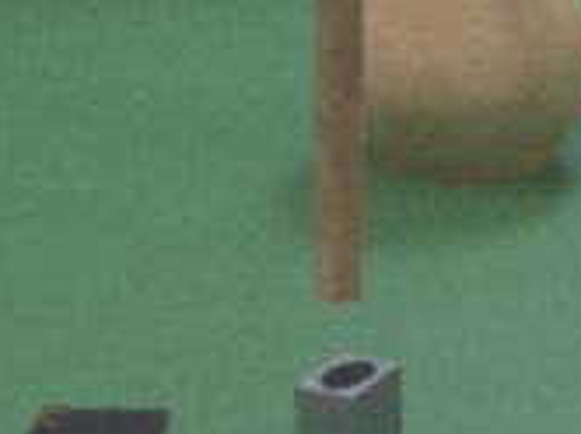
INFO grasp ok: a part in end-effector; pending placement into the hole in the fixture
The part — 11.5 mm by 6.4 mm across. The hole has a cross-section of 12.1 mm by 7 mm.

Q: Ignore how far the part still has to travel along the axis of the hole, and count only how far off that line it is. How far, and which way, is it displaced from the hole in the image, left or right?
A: 1.1 mm left

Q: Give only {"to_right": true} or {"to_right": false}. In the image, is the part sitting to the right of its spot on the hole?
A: {"to_right": false}

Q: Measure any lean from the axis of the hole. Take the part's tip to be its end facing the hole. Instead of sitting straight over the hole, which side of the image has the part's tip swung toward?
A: Left

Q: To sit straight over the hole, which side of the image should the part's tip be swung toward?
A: Right

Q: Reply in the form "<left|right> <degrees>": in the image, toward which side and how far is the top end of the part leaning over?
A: right 2

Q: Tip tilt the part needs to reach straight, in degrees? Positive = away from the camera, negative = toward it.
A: +11°

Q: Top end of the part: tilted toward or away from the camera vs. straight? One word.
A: away

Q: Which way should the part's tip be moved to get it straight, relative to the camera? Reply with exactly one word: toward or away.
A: away
